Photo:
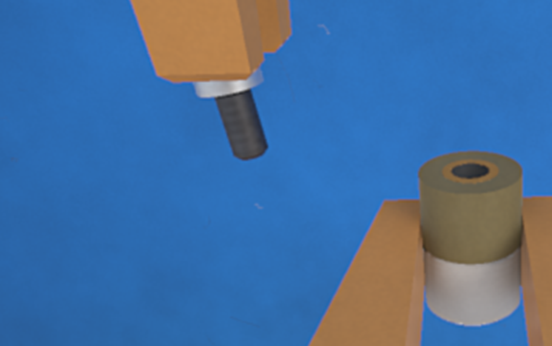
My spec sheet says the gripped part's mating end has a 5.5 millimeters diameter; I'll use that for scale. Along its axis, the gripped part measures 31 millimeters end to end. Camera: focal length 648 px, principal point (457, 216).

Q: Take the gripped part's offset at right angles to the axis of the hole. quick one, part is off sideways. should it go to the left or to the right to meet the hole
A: to the right
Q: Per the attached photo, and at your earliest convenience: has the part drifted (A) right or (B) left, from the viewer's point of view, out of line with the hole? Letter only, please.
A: B
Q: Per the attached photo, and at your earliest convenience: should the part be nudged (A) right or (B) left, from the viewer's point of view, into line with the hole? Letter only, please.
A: A
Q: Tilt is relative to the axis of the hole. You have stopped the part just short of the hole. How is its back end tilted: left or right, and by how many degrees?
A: Left, 7°
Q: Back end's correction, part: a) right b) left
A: a
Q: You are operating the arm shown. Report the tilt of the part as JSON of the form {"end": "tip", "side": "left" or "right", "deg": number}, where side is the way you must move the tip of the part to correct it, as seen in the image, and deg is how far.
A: {"end": "tip", "side": "left", "deg": 7}
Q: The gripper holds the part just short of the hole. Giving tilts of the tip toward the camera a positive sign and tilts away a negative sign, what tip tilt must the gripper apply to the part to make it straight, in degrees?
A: -4°
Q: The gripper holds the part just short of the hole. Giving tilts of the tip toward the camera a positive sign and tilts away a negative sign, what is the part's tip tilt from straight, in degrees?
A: +4°
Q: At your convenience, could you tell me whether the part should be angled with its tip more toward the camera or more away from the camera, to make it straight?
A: Away
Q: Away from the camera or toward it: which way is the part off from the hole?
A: away
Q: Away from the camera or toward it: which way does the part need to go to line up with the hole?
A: toward
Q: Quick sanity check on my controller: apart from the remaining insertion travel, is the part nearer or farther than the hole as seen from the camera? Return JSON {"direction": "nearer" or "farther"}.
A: {"direction": "farther"}
